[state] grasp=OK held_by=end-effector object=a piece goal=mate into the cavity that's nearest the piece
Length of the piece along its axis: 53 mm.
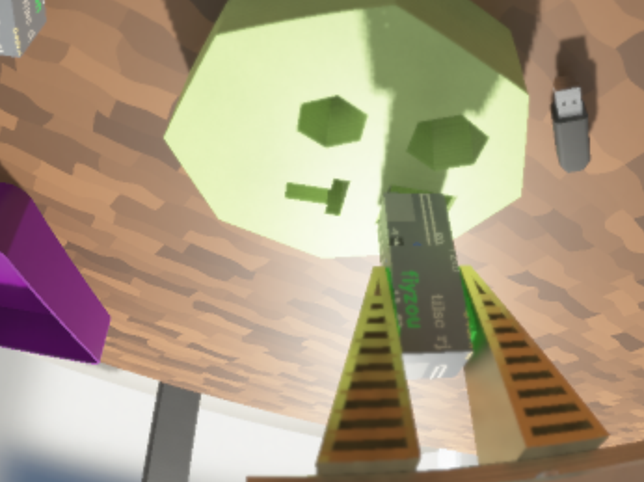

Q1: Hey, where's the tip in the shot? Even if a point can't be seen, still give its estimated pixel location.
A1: [409, 212]
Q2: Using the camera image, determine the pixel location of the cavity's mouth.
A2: [414, 210]
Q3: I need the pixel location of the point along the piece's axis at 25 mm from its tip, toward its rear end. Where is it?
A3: [419, 278]
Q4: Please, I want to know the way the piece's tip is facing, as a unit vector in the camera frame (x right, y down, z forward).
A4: [-0.04, -0.84, 0.54]
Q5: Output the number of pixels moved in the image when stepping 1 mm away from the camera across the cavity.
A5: 1.8
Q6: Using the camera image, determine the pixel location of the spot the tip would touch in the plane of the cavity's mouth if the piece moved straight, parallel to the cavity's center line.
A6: [409, 204]
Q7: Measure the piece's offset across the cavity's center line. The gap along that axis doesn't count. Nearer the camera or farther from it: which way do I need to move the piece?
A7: Farther from it.
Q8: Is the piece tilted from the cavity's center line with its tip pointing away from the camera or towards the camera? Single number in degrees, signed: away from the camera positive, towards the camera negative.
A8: 1
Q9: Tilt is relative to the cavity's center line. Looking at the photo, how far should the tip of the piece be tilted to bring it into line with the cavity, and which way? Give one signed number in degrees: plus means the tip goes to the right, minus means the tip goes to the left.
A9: 6°
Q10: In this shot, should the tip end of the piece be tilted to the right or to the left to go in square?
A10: It should be tilted to the right.
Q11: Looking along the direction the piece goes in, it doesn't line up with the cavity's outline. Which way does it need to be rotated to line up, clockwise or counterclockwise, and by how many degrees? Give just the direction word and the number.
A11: clockwise 7
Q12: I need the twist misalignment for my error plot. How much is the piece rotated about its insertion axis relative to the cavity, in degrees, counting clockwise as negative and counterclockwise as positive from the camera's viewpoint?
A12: 7°
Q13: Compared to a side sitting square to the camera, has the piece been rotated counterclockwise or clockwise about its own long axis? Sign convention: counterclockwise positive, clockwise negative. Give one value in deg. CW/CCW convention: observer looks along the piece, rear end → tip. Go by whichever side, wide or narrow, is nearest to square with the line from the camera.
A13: -14
